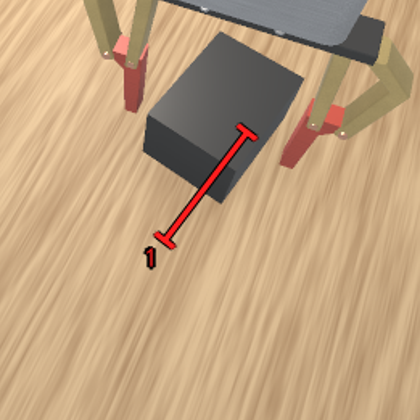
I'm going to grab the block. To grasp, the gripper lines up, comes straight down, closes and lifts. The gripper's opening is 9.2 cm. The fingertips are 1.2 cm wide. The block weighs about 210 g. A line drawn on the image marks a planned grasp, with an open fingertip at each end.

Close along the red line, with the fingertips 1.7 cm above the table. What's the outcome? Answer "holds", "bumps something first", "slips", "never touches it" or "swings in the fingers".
bumps something first
